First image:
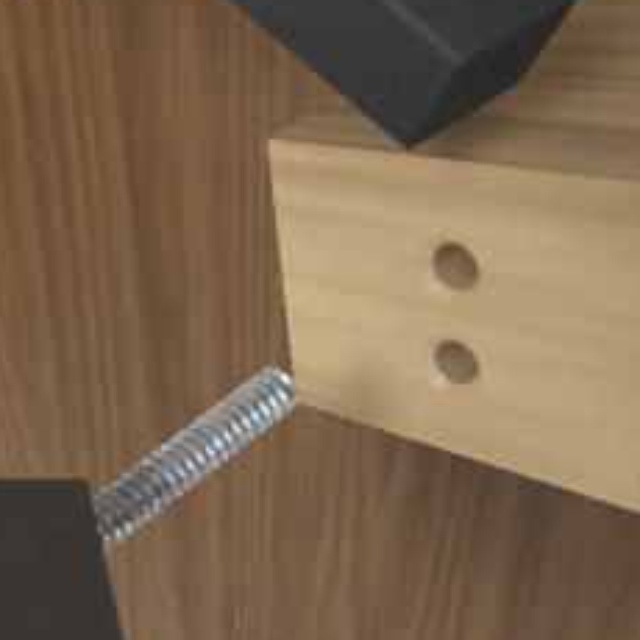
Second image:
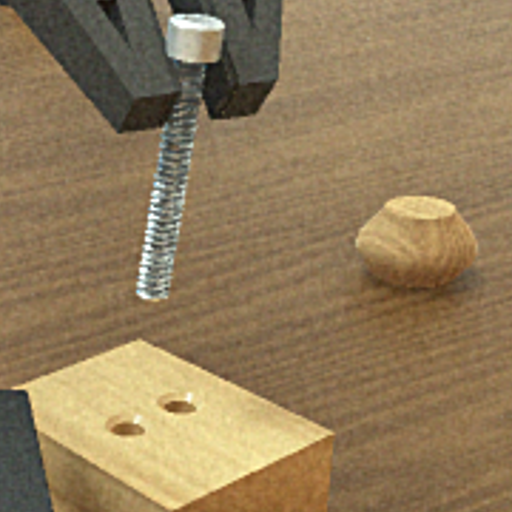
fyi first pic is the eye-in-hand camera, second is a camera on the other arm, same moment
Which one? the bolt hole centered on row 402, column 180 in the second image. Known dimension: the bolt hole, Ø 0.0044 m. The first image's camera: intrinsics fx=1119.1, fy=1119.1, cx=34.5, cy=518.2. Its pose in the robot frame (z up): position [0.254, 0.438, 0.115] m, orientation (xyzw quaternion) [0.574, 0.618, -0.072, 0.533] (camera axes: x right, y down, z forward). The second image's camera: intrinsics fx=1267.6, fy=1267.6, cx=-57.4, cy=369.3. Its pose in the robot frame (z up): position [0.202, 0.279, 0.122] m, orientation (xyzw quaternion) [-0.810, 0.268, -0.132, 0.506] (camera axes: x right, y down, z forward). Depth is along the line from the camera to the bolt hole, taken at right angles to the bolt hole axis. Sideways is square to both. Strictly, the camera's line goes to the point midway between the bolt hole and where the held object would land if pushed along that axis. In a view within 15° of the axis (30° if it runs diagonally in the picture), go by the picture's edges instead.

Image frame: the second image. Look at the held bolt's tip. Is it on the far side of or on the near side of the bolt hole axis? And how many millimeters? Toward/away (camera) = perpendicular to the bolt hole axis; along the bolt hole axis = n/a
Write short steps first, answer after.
The second image: tip at [152, 294], bolt hole at [180, 402]
The first image: tip at [281, 386], bolt hole at [450, 367]
Let g be the gap along the axis, d the offset away from the second image's camera, and s the offset to the right in the second image
s ≈ -3.9 mm
In the second image it looks 13.1 mm out along the axis: 0.88 g + 0.48 d + 0.01 s = 13.1
In the first image it looks -7.1 mm across the axis (down is positive): 1.0 d - 0.03 s = -7.1
Solving: g = 18.9 mm, d = -7.2 mm
=> near side, 7.2 mm
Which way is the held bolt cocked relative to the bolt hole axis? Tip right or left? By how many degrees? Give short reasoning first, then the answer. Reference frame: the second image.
Tip at [152, 294]
30 mm back along its center line: [192, 51]
If it were straight, that would be at [156, 50]
The difference has a component of 35.6 px right
At about 9.05 px/mm, that's 35.6 / 9.05 = 3.9 mm
Its back end leans asin(3.9 / 30) = 7° that way, so its tip points left
=> left, 7°
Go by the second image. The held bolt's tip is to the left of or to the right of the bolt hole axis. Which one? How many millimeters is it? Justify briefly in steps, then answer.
Tip at [152, 294], bolt hole at [180, 402]
Gap along the axis ≈ 19.0 mm
Pushed straight in, it lands at [149, 428]
Its miss has a component of 30.0 px left
Scale that way ≈ 7.68 px/mm
Offset = 30.0 / 7.68 = 3.9 mm
=> left, 3.9 mm
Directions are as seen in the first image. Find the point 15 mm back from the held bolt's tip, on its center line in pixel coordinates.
[142, 492]
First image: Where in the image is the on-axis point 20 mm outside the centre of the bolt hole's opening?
[306, 481]
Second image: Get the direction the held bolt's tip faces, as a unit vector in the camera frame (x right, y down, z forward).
[-0.07, 0.88, 0.47]
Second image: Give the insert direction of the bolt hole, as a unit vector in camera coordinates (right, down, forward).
[0.06, 0.89, 0.45]
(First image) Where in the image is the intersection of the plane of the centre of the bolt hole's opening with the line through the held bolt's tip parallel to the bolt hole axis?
[423, 282]
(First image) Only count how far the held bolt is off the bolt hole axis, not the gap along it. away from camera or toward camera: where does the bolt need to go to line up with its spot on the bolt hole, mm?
away from camera, 3.7 mm
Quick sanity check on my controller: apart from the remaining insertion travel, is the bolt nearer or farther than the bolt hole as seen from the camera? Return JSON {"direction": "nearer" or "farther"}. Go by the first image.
{"direction": "nearer"}
